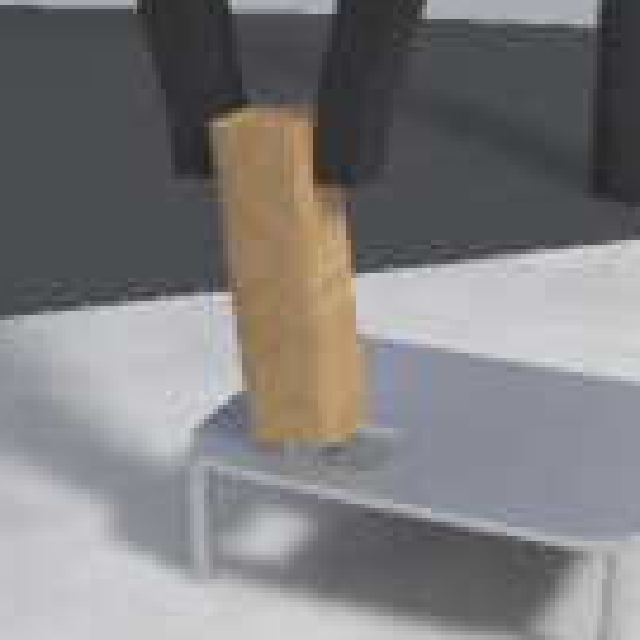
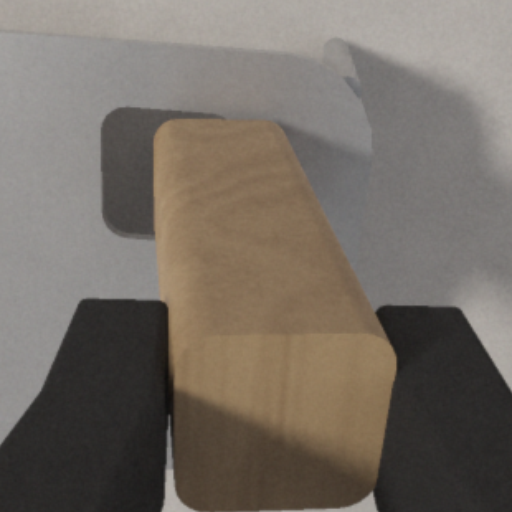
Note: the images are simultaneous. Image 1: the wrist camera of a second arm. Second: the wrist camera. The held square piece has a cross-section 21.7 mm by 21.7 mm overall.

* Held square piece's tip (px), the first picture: [309, 425]
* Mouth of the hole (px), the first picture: [346, 442]
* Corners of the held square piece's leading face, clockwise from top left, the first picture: [244, 441], [284, 405], [372, 409], [336, 447]
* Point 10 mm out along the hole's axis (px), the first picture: [347, 402]
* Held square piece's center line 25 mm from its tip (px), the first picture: [296, 319]
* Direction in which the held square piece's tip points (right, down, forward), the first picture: [0.09, 0.96, 0.26]
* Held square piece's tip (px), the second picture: [219, 185]
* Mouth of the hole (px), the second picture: [168, 178]
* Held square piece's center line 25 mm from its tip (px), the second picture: [234, 245]
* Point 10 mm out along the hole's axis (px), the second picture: [161, 199]
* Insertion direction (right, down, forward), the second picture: [0.04, -0.55, 0.84]
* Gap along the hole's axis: 2.7 mm
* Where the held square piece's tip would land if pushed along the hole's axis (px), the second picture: [220, 179]
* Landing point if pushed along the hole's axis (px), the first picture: [309, 436]
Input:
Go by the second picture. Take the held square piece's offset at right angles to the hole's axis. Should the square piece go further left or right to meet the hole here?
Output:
left
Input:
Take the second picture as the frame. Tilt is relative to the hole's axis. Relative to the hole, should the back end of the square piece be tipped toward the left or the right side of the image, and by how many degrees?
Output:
Toward the left side, 8.2 degrees
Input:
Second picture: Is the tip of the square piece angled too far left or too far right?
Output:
Too far left
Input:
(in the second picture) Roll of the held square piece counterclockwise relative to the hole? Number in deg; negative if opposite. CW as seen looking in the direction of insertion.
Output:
1.5
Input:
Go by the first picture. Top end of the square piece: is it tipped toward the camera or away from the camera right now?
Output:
away
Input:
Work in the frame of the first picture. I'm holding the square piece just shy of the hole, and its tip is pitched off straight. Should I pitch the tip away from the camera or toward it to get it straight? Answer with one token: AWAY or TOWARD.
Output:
AWAY
